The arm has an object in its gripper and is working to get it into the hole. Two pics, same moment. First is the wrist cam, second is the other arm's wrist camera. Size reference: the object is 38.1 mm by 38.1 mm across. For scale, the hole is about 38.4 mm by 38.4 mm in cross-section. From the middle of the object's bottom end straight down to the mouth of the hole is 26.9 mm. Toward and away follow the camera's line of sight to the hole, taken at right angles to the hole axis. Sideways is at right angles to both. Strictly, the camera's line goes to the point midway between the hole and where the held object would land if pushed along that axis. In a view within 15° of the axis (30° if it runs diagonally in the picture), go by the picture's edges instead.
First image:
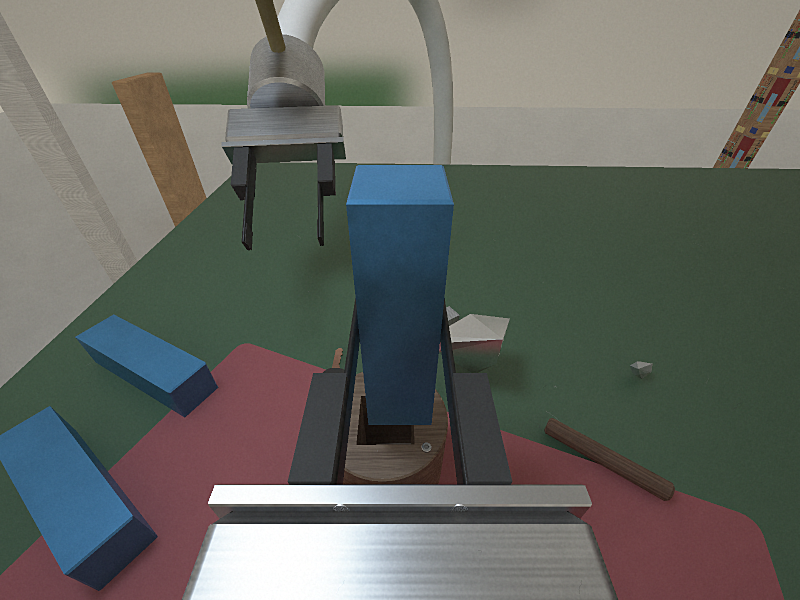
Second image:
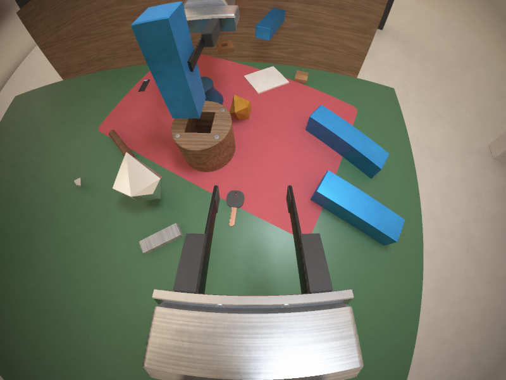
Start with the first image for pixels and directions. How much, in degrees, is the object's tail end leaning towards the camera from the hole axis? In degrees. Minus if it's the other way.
0
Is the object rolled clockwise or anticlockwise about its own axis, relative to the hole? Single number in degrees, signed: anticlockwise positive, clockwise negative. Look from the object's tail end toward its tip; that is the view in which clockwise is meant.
0
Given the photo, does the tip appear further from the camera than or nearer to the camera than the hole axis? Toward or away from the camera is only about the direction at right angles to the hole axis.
Nearer
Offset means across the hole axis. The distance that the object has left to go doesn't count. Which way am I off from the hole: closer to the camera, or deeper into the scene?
Closer to the camera.
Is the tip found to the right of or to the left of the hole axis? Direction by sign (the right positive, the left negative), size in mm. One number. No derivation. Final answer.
10
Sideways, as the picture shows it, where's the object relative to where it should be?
Too far right
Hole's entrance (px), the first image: (386, 418)
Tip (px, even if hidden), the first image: (399, 399)
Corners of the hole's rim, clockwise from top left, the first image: (361, 395), (412, 395), (414, 444), (356, 444)
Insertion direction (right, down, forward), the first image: [0.00, 0.77, 0.64]
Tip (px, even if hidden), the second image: (189, 108)
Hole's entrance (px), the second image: (200, 121)
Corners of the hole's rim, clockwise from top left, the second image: (190, 111), (215, 112), (210, 133), (184, 132)
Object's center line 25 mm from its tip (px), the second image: (185, 95)
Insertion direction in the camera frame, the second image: [0.01, 0.35, 0.93]
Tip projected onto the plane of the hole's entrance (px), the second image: (194, 120)
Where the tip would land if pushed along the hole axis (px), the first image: (399, 422)
